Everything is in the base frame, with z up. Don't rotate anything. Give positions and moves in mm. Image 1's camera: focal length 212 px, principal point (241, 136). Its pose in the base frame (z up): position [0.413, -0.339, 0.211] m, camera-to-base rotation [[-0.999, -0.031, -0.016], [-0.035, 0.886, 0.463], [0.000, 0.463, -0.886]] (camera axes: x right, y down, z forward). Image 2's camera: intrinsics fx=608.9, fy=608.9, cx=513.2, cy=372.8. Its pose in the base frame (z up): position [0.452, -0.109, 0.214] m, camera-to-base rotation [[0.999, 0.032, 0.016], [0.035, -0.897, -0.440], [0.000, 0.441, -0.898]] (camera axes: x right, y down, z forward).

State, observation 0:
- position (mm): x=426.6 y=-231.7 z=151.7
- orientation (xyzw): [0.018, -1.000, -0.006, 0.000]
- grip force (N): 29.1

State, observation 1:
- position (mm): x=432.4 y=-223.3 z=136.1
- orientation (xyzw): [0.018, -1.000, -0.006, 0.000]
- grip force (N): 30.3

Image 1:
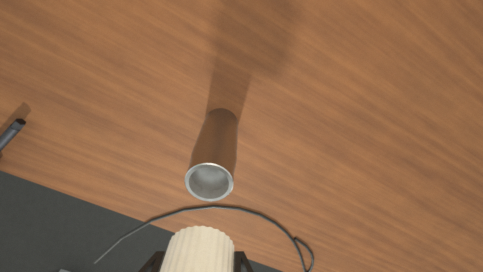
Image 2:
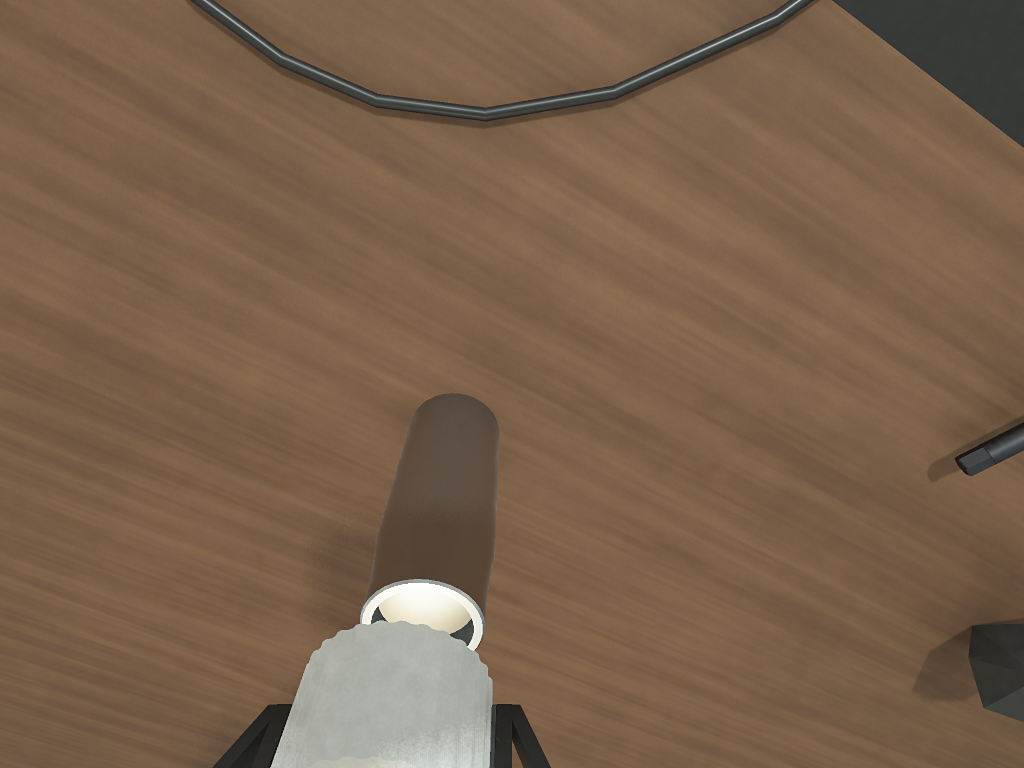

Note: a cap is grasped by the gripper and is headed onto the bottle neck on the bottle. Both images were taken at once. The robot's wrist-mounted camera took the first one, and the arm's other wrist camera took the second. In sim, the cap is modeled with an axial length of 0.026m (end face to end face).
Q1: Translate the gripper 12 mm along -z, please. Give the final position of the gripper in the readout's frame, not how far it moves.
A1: x=432.4 y=-223.3 z=124.1

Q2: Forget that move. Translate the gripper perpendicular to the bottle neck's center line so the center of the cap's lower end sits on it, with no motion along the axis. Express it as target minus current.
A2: x=-0.3 y=-20.5 z=0.0

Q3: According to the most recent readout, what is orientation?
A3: [0.018, -1.000, -0.006, 0.000]

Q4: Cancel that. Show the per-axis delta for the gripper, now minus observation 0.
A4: x=5.8 y=8.4 z=-15.6
